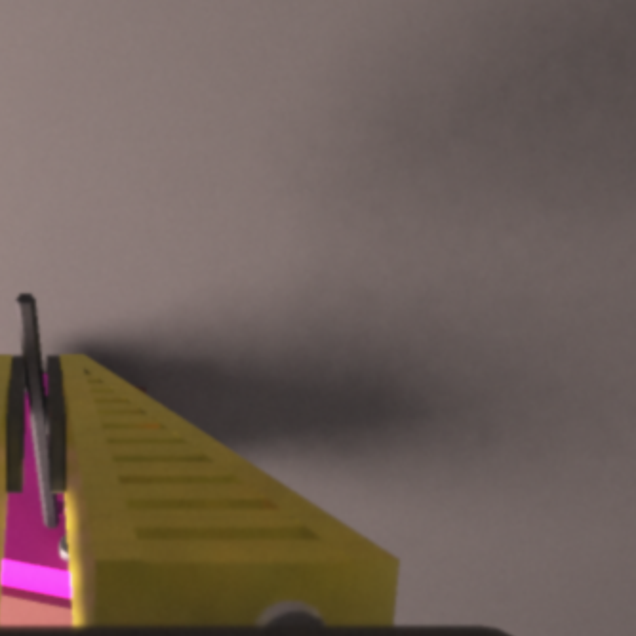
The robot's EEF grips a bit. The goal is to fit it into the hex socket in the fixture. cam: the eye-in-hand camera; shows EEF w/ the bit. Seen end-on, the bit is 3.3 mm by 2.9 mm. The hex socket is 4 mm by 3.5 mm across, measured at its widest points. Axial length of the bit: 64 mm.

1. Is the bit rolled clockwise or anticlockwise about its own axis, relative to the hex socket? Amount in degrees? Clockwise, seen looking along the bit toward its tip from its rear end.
Unclear from this view: probably between 12 degrees clockwise and 23 degrees anticlockwise. A closer look or another angle would help.
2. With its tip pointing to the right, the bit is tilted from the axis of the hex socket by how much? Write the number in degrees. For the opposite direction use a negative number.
3
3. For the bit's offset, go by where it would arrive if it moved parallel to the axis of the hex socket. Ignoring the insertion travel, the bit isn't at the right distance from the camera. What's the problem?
It's too close to the camera.
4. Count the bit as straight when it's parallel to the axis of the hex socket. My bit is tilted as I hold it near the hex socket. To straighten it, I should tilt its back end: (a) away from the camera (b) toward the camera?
a
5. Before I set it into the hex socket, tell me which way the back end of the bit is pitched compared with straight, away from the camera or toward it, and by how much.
Toward the camera by 2°
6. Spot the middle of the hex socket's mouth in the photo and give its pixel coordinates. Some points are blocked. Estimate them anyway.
[56, 506]
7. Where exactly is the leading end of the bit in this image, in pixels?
[52, 523]
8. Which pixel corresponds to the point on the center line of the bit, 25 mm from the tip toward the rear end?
[43, 450]
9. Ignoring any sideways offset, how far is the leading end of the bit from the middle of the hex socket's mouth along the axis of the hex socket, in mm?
2 mm
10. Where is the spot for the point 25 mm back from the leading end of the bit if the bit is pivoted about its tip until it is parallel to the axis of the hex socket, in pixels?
[50, 446]
